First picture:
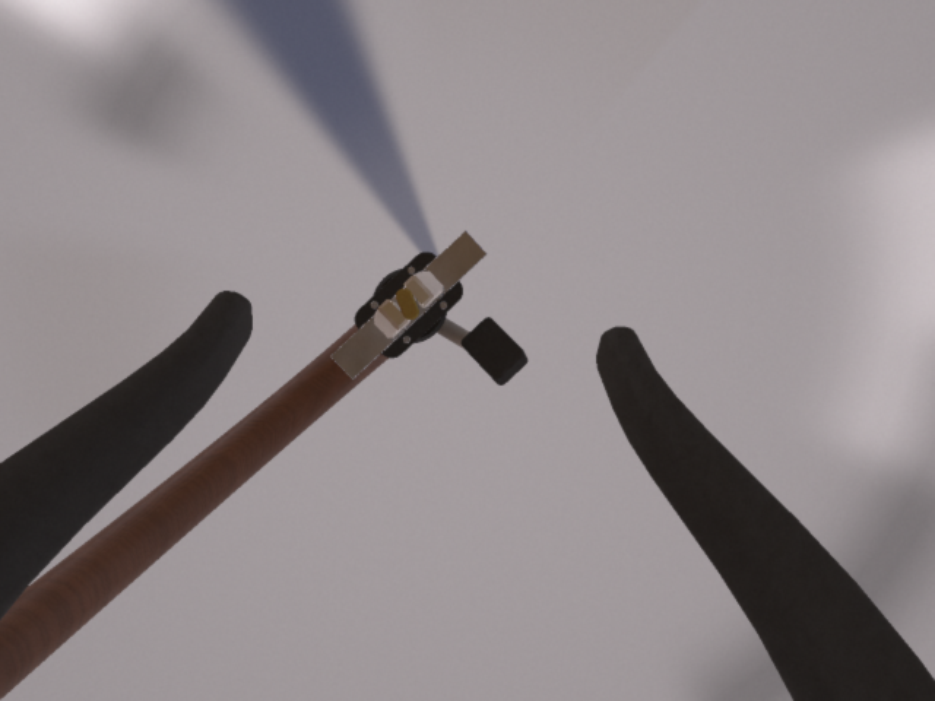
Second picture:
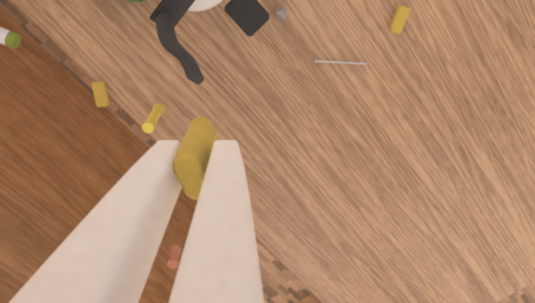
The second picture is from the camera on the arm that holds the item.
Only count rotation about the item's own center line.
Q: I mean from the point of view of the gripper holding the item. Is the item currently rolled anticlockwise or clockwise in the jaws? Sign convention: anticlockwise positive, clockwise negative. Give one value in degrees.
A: 19.4
